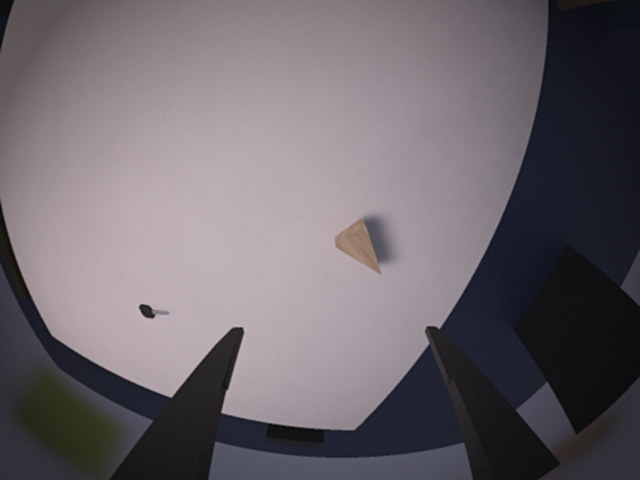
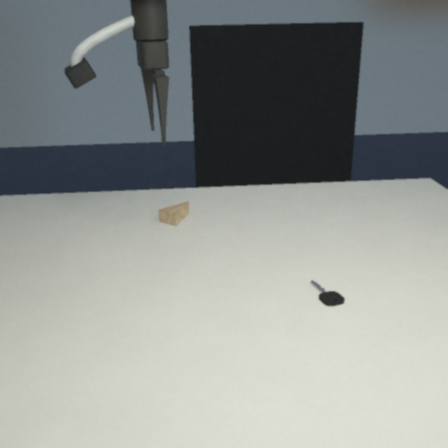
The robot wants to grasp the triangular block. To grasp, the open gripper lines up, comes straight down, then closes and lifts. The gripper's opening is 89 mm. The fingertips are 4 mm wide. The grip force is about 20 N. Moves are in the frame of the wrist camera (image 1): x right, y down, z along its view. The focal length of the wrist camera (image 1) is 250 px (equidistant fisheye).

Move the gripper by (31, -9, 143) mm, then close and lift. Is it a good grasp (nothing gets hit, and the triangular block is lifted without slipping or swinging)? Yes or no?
No

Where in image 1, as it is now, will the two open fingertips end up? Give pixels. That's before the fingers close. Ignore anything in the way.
(315, 272) and (399, 272)
